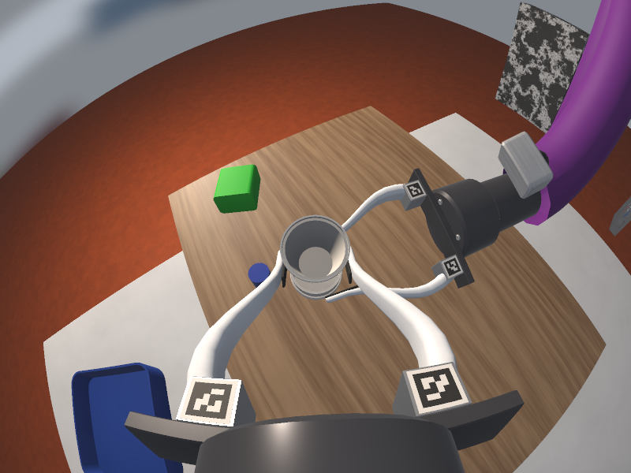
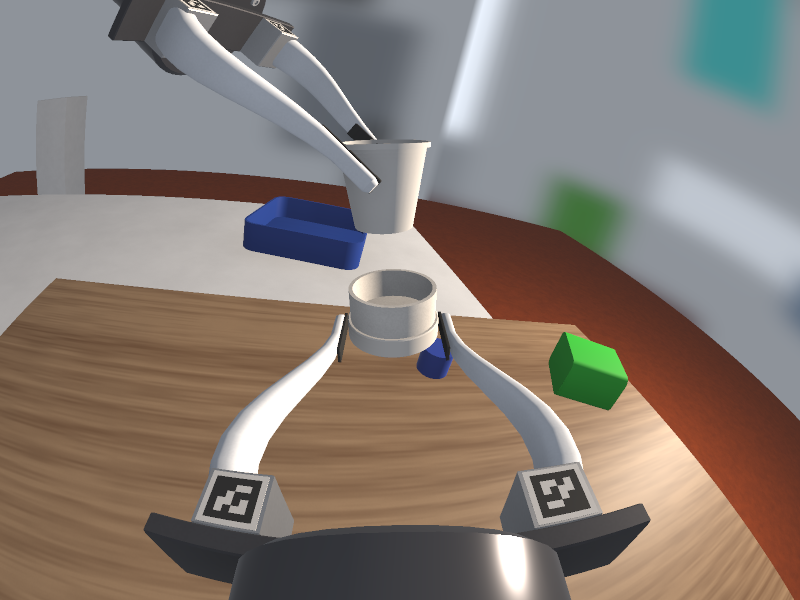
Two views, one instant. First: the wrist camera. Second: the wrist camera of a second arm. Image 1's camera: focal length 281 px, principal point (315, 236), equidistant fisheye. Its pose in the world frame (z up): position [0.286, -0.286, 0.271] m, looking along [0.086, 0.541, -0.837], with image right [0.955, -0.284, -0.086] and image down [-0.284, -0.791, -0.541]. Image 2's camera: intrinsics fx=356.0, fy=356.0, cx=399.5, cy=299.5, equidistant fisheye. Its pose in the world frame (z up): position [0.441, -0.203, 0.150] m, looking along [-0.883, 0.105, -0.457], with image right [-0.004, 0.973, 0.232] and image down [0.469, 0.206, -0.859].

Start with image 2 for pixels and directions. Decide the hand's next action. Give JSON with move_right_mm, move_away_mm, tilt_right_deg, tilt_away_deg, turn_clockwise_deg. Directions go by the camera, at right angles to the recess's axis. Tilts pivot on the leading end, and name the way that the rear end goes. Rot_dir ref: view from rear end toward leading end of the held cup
{"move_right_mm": 3.3, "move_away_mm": -0.9, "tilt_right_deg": 0, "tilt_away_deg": 0, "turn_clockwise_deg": 0}
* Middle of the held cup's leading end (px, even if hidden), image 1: (315, 263)
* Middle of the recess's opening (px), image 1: (315, 268)
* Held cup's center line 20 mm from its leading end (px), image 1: (315, 254)
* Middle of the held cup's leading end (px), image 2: (383, 225)
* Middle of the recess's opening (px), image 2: (392, 286)
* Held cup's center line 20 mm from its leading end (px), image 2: (383, 178)
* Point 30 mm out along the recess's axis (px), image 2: (391, 220)
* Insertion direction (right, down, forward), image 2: [0.00, 0.88, 0.47]
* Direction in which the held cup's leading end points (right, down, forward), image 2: [0.01, 0.88, 0.47]
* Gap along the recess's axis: 27.8 mm
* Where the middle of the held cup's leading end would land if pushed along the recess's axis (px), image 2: (385, 285)
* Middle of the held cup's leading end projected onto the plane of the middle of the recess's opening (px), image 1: (316, 272)
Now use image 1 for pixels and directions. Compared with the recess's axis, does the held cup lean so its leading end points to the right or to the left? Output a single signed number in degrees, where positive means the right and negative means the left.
0
